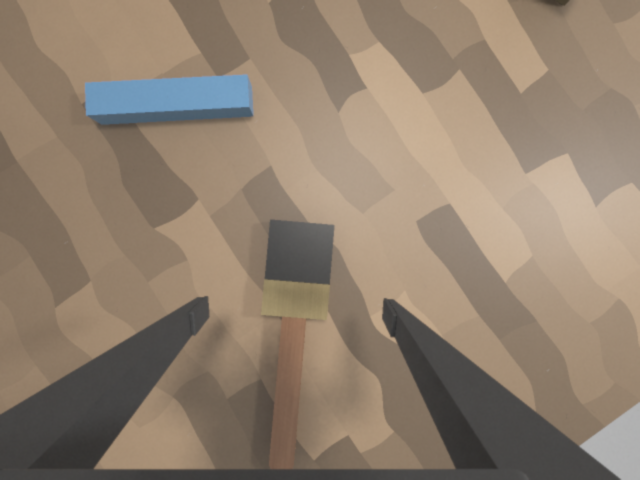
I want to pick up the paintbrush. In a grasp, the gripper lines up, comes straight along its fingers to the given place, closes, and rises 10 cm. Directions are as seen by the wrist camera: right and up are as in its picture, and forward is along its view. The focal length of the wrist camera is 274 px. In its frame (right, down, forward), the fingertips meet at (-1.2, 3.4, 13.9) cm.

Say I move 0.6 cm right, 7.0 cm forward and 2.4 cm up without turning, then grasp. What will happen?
It's held firmly, and lifts cleanly.
